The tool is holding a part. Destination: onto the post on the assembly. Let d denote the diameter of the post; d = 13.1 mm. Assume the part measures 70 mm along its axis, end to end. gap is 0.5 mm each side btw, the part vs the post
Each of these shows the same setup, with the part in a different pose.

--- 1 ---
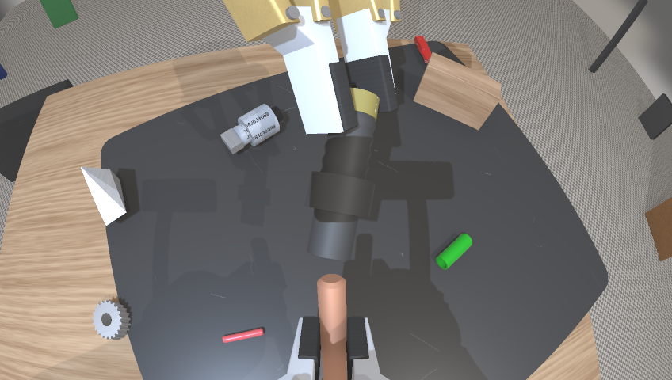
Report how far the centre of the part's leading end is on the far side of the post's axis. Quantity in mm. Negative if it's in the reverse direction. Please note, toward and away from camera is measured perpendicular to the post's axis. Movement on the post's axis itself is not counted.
-2.7
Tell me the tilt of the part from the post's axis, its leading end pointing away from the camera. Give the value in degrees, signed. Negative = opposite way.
-12.4
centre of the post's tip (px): x=331, y=278
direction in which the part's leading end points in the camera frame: [-0.18, 0.98, -0.04]
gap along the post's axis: 12.5 mm

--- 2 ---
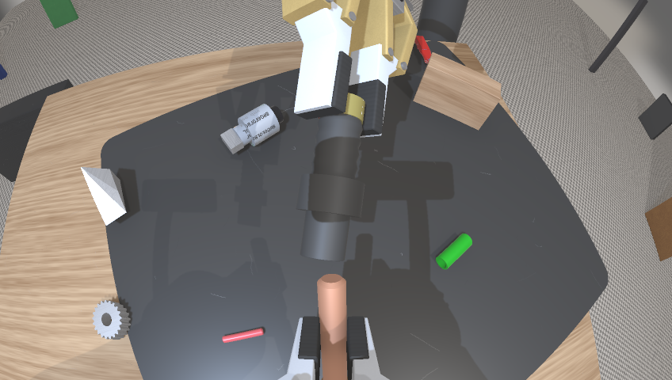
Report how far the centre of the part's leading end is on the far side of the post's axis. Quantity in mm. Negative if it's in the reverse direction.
-3.2
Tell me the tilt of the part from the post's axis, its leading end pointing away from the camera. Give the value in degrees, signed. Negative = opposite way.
-16.3
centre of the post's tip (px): x=331, y=278
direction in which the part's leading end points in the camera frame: [-0.13, 0.99, -0.11]
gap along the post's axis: 11.7 mm

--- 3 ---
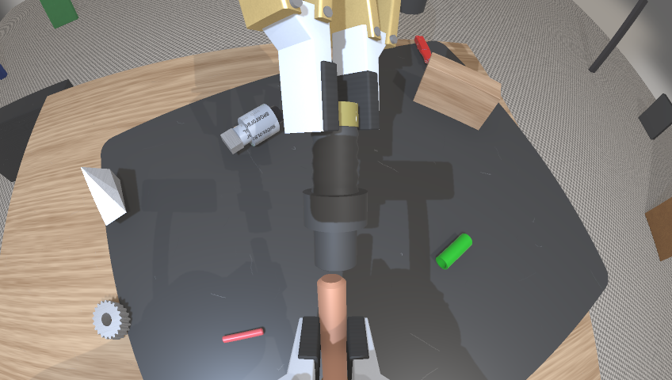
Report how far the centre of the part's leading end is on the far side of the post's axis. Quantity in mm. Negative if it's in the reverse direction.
4.2
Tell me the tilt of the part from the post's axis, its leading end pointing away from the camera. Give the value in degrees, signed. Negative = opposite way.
-1.3
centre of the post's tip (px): x=331, y=278
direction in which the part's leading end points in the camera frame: [0.01, 0.99, 0.16]
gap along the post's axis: 5.4 mm

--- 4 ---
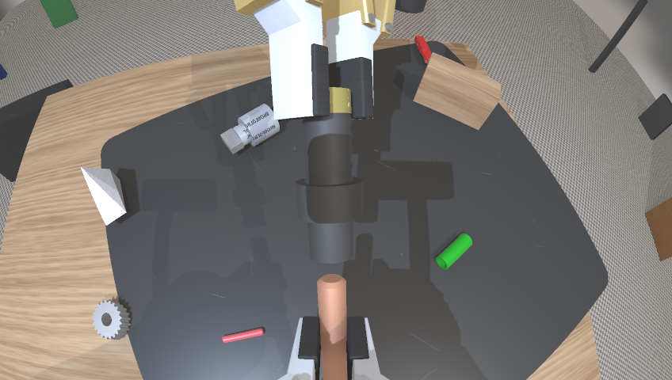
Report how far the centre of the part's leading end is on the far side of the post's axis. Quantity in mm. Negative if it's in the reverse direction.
1.5
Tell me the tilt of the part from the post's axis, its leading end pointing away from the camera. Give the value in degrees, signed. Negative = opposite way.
0.4
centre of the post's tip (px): x=331, y=278
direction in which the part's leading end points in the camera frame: [0.03, 0.98, 0.19]
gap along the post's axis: 10.6 mm

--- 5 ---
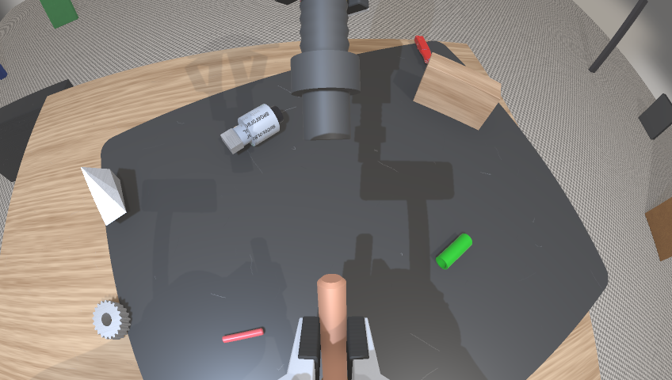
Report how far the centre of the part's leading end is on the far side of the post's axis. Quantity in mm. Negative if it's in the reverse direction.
0.0
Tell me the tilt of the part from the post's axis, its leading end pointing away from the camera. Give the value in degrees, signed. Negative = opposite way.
0.0
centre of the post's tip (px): x=331, y=278
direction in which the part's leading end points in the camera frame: [0.03, 0.98, 0.18]
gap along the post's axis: 60.4 mm

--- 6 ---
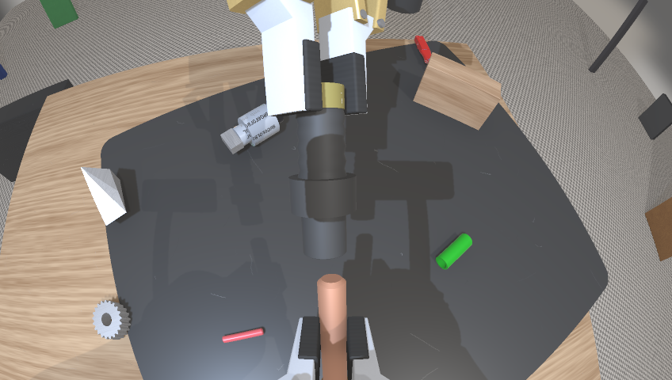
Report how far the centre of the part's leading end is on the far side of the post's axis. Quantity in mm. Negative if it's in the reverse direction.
1.7
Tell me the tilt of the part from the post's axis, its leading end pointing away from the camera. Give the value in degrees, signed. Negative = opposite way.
0.0
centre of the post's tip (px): x=331, y=278
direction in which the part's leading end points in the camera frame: [0.03, 0.98, 0.18]
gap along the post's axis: 12.5 mm
